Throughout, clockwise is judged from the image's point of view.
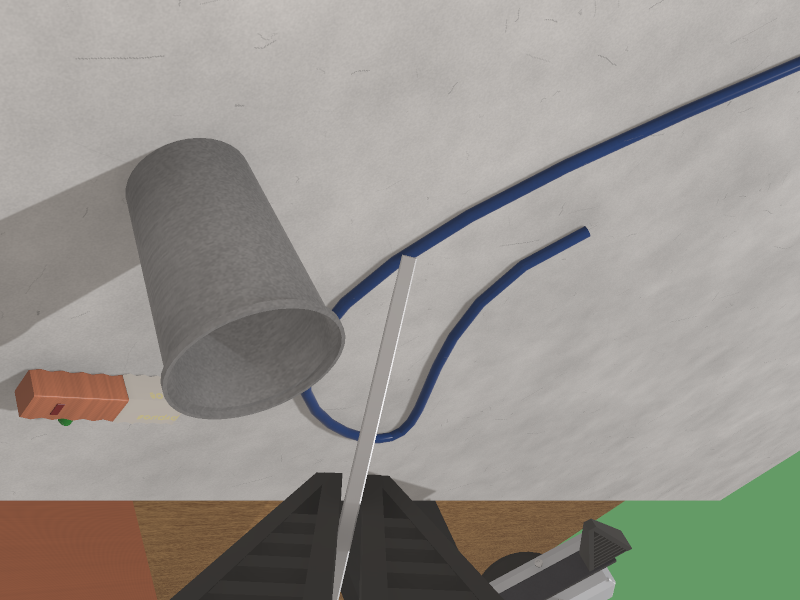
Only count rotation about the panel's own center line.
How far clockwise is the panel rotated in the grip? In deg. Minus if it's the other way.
10
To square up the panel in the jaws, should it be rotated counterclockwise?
yes
